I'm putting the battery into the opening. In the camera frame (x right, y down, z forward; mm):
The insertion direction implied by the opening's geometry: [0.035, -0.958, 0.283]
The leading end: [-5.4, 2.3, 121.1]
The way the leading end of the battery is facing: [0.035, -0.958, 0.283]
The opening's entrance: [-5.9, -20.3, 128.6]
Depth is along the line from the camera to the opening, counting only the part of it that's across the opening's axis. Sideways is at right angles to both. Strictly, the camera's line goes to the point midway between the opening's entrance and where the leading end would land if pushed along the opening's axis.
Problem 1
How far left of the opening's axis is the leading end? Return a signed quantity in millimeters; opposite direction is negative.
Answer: -1.3

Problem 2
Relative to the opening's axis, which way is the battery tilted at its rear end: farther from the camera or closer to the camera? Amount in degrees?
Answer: 0 degrees

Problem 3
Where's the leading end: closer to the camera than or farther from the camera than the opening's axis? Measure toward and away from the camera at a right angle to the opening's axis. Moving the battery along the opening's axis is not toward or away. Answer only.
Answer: Closer
